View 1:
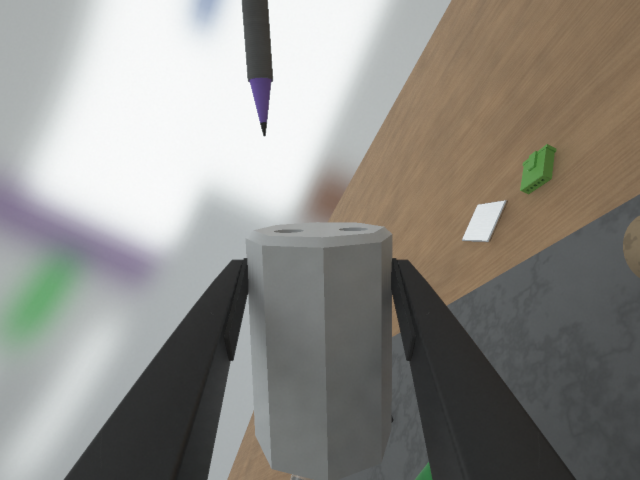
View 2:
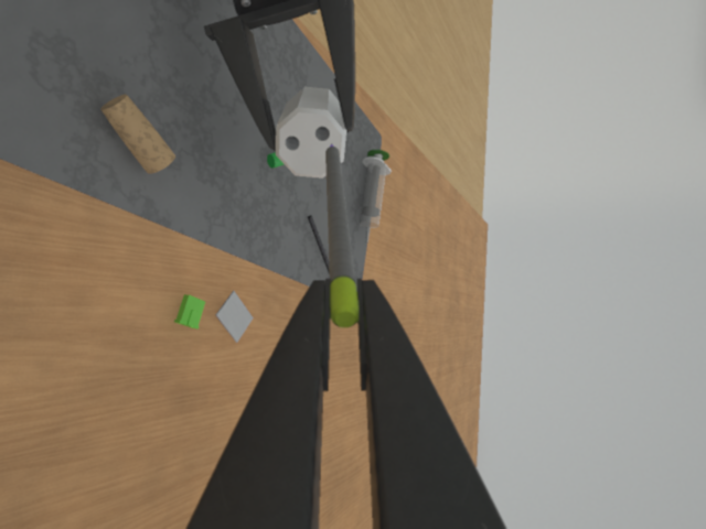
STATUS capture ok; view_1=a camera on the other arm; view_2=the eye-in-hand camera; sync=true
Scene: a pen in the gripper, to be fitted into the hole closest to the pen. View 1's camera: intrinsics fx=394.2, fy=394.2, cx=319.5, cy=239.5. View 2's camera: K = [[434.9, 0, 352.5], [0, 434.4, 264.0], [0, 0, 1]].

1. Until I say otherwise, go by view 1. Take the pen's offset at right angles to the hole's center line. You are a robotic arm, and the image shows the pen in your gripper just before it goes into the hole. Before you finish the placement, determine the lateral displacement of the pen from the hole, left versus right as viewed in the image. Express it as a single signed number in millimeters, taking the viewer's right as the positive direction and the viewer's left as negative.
-5.9 mm
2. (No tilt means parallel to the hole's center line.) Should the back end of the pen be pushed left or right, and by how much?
Right, 2°
